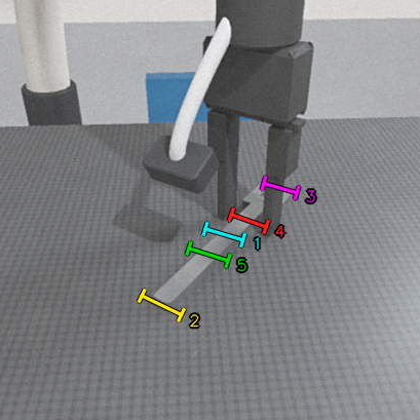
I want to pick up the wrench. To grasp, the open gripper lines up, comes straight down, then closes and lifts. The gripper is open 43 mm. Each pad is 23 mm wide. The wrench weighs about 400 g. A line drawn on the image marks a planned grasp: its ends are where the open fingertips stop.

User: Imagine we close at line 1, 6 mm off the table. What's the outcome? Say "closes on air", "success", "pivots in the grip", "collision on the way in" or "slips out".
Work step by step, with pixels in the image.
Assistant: Open fingertips: (205, 228) and (243, 240)
Way in: clear.
The fingers overlap it by 5 mm from their tips.
Width at the pads: 19 mm
Once gripped, the pads press on it head-on.
Weight: about 400 g
Center of mass: (231, 235), 3 mm horizontally from the middle of where it's gripped
The pads can hold that.
Answer: success
